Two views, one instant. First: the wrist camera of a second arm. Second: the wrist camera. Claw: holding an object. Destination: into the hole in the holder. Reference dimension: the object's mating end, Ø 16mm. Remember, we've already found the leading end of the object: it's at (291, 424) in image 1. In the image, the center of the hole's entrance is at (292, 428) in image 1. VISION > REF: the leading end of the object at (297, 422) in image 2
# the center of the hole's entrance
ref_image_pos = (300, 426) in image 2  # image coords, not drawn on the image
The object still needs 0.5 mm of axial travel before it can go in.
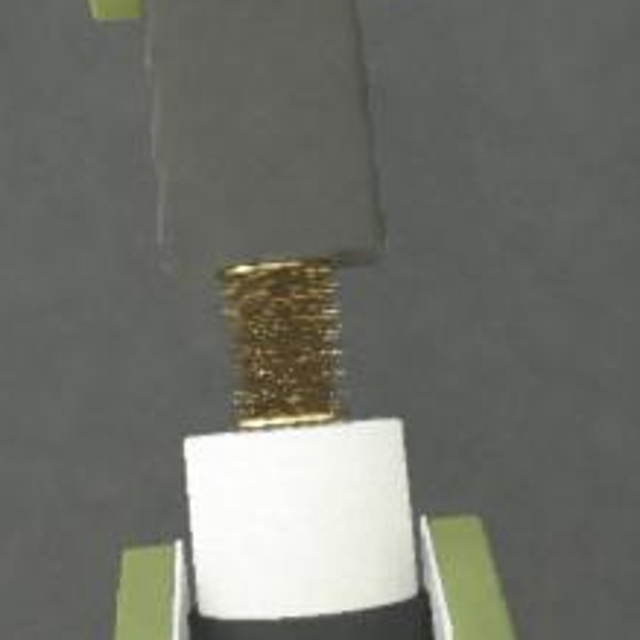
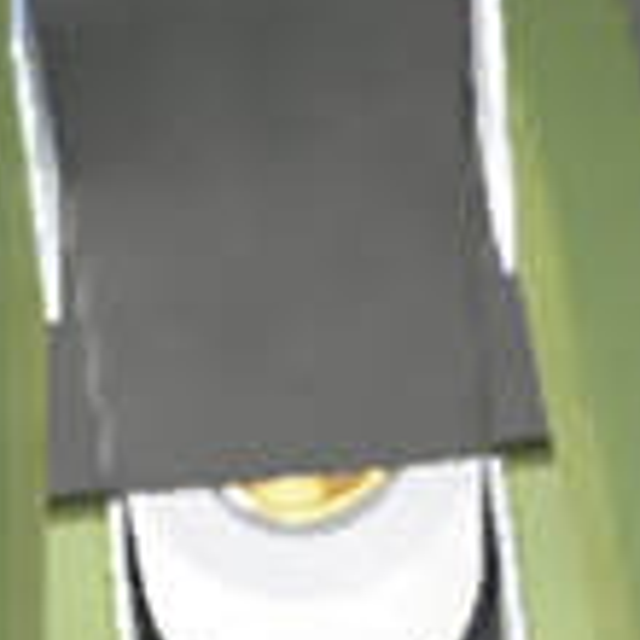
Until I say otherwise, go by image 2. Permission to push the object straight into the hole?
Yes. It's lined up and straight, so slide it straight in.
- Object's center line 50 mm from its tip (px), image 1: (255, 38)
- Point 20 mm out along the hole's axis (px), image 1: (278, 270)
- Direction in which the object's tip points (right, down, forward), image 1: [0.09, 0.99, -0.13]
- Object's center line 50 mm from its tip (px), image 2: (259, 68)
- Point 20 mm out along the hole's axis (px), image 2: (287, 297)
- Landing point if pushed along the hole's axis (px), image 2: (298, 425)
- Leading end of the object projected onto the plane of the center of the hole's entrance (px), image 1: (291, 428)
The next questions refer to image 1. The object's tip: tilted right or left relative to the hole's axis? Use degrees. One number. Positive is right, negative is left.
0
